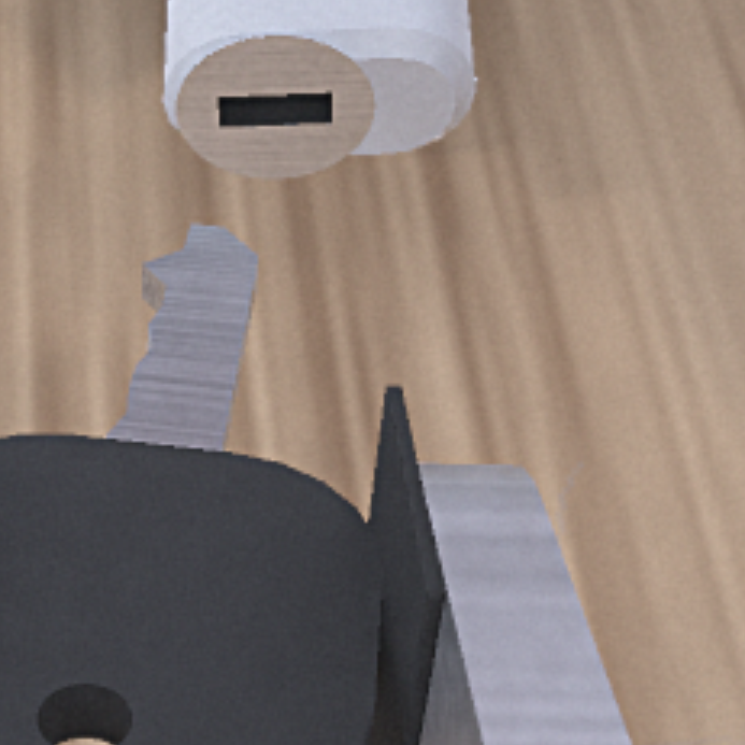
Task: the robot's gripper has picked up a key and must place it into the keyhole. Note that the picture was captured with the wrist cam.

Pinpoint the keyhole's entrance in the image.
(274, 109)

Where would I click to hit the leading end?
(206, 242)

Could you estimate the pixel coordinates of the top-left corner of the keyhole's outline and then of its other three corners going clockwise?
(217, 96), (331, 91), (331, 123), (220, 127)

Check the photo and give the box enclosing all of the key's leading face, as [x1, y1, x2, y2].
[189, 223, 224, 260]

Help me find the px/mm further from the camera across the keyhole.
11.1

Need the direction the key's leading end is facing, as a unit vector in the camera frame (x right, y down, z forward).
[0.17, -0.58, 0.80]

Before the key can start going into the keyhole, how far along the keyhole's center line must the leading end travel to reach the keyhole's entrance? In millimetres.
11.0 mm

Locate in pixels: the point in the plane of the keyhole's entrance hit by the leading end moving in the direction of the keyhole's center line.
(210, 115)

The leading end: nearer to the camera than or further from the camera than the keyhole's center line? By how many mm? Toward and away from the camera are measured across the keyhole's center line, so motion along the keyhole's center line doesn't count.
0.5 mm further

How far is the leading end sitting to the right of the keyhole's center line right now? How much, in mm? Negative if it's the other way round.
-4.2

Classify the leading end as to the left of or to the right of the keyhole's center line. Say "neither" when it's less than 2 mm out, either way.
Left

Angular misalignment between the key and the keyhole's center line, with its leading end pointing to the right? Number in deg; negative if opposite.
+6

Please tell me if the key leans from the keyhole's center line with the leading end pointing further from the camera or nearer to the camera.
Further

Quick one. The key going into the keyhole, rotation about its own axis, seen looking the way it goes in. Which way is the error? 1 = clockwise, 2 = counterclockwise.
1

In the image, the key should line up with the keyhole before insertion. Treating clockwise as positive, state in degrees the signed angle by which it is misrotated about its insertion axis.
+5°
